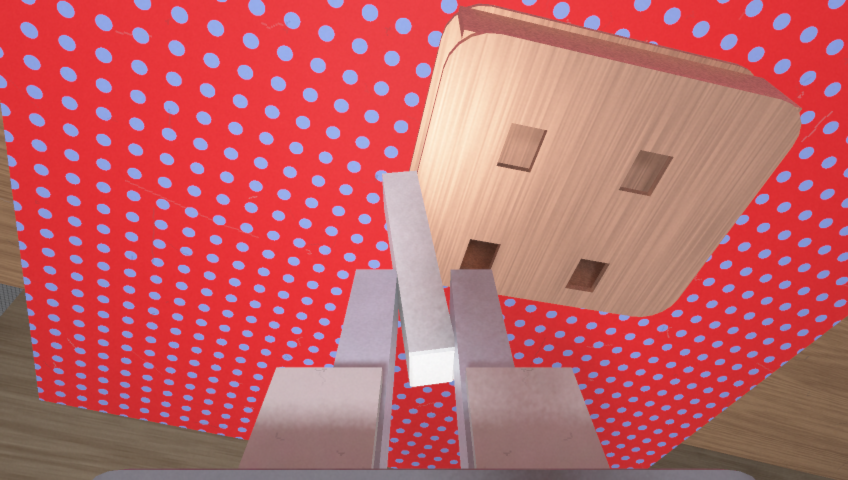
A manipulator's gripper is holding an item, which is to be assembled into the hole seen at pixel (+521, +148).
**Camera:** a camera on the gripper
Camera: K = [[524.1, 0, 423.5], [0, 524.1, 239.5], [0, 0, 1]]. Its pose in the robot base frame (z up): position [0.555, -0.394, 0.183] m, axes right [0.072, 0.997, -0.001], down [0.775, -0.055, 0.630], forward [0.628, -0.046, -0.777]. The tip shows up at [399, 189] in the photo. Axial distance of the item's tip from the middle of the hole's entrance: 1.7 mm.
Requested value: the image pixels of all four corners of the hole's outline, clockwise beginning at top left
[511, 122], [547, 130], [530, 172], [496, 165]
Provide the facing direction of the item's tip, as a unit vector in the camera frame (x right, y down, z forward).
[-0.15, -0.70, 0.70]
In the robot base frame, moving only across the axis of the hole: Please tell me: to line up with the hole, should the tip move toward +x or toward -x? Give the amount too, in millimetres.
-x, 12.4 mm
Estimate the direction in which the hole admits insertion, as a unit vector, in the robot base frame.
[0.00, 0.00, -1.00]
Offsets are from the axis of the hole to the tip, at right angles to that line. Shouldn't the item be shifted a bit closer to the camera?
Yes
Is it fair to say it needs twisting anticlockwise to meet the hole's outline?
No
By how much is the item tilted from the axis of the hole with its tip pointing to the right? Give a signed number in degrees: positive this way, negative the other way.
-8
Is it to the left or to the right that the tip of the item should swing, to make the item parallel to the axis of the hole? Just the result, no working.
Right
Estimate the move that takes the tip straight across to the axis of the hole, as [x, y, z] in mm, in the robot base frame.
[-12.4, 43.1, 0.0]
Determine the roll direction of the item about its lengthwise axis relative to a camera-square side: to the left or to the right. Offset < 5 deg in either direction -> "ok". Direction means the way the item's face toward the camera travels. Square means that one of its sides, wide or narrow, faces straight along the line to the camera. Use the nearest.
Right
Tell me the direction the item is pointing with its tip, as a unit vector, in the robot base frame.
[-0.11, -0.14, -0.98]
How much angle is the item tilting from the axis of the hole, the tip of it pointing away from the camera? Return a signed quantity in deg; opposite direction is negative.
-7
